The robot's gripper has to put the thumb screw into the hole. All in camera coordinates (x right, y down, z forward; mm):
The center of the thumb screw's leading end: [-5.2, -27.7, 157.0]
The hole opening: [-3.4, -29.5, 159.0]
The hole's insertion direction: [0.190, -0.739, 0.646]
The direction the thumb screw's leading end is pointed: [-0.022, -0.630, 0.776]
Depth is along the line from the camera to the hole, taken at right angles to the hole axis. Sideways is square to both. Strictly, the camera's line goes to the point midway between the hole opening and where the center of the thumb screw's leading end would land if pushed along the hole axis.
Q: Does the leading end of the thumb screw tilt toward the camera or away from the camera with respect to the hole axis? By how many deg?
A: 12.9 degrees away
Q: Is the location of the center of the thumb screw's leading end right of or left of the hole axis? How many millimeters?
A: 1.3 mm left
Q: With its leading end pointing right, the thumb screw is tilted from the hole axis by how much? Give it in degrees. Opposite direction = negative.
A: -8.9
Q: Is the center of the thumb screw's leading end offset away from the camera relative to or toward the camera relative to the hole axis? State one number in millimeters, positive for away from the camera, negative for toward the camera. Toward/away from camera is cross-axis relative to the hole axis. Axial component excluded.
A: 0.0
